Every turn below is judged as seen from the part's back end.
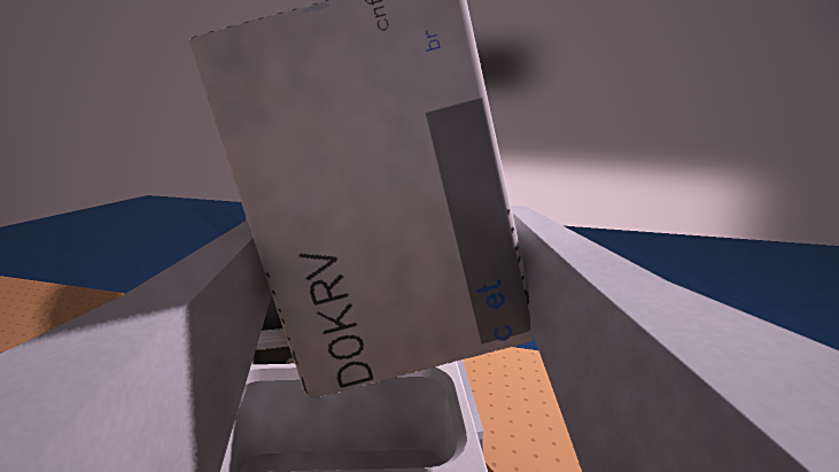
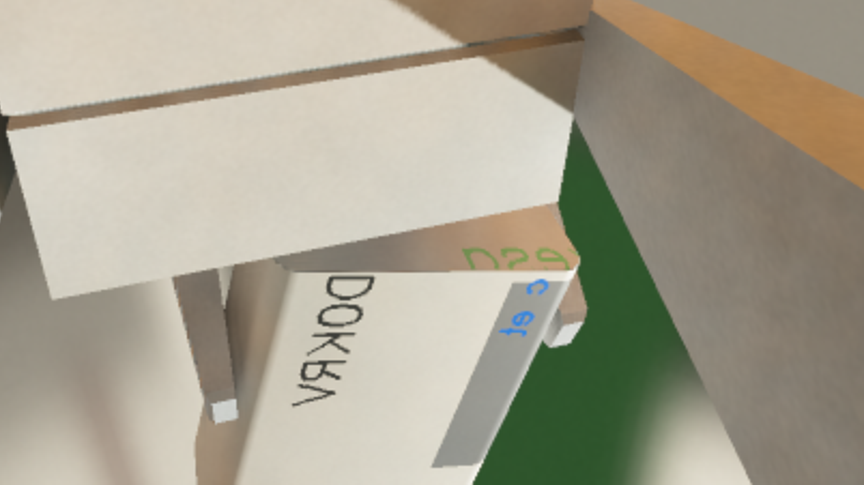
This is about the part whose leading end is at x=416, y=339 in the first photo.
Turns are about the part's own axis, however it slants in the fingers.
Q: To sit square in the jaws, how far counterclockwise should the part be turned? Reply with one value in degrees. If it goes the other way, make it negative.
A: -2
